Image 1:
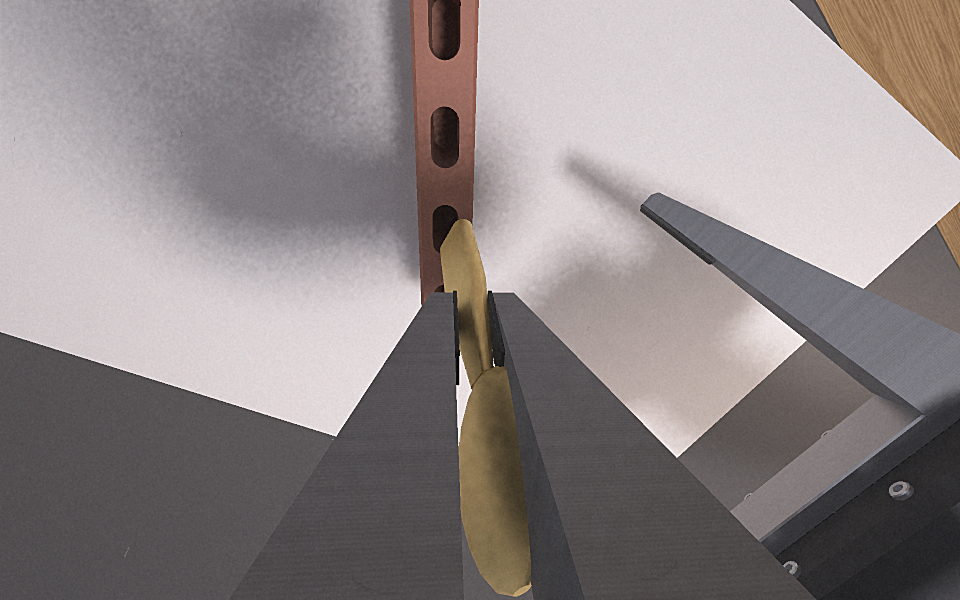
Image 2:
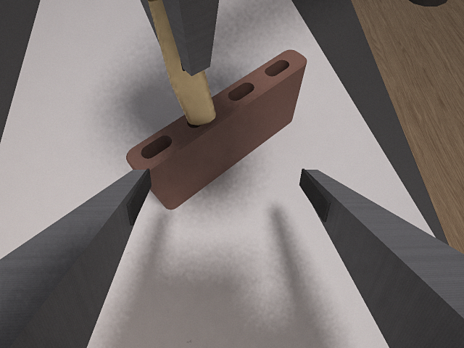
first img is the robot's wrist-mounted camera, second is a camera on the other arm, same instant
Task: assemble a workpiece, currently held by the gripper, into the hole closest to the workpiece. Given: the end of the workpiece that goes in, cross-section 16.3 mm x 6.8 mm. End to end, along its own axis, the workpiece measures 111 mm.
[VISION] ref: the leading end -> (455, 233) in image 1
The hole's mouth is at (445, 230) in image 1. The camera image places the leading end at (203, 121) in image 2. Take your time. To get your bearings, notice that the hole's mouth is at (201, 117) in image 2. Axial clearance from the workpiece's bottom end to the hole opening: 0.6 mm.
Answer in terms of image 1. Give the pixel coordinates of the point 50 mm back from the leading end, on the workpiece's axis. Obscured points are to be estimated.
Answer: (471, 322)

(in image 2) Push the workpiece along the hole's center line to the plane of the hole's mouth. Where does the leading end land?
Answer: (203, 121)

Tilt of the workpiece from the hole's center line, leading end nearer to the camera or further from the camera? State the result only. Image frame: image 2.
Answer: further

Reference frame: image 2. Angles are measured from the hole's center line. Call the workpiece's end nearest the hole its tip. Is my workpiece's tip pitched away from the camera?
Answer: Yes.

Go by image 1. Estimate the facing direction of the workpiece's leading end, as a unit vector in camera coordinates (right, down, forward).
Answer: [-0.13, -0.59, 0.80]

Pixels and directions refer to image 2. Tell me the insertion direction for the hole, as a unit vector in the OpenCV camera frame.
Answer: [0.05, 0.46, 0.88]

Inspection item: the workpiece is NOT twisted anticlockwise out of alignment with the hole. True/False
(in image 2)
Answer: True

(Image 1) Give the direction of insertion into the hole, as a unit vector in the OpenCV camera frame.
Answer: [-0.07, -0.50, 0.86]

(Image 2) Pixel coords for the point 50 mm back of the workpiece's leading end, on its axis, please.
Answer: (177, 50)

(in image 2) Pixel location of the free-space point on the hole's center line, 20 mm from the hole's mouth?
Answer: (195, 91)

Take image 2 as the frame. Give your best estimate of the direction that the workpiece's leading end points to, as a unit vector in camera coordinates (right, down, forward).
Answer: [0.09, 0.35, 0.93]

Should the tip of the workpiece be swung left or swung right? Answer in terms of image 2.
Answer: It should be swung left.

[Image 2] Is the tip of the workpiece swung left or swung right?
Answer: It's swung right.

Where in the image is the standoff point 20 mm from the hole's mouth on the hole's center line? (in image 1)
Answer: (445, 253)

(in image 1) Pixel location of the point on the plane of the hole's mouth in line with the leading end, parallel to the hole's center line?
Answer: (455, 233)

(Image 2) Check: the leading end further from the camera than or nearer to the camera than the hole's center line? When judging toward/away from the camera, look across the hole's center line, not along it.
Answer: nearer

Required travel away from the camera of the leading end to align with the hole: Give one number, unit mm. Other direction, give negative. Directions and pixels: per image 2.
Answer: +3

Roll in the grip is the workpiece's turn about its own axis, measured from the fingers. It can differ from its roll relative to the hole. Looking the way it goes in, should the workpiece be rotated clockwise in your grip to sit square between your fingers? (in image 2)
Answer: No

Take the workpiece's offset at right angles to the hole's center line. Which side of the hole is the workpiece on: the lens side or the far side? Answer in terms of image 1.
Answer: the far side
